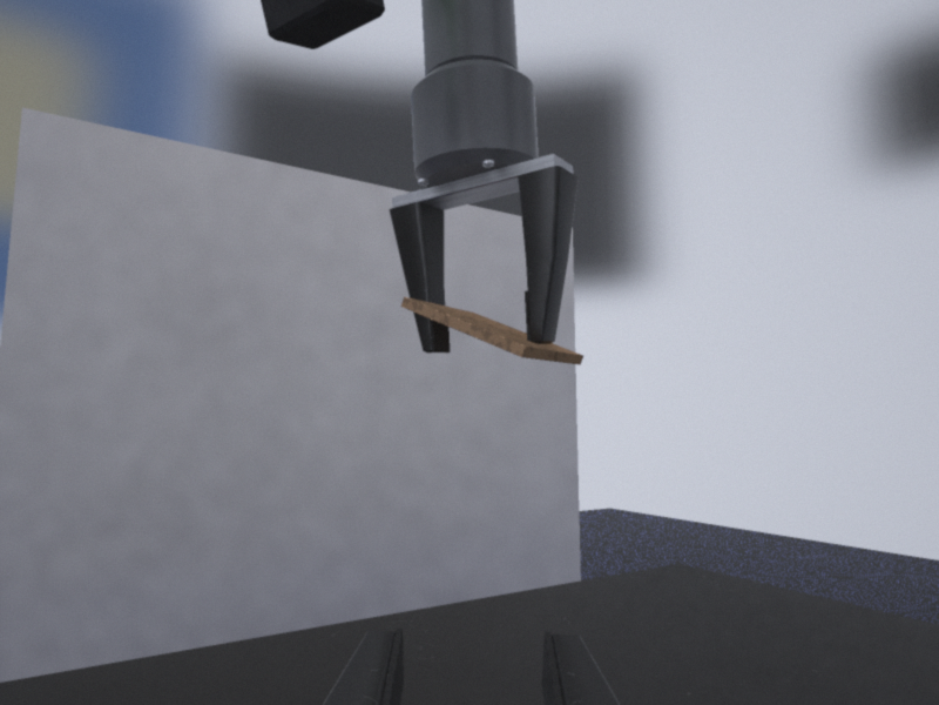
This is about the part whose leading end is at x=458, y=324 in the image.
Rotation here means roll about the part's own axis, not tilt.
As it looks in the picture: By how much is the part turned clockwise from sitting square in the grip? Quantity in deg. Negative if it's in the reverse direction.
24
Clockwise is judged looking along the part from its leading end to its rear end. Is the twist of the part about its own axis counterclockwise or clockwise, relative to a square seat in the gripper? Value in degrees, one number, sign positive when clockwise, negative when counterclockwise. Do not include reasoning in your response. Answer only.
24
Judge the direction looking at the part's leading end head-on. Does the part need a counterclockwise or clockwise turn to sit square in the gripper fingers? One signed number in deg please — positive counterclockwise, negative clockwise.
24
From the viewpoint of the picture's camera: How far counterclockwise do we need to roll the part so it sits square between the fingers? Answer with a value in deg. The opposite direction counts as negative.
24
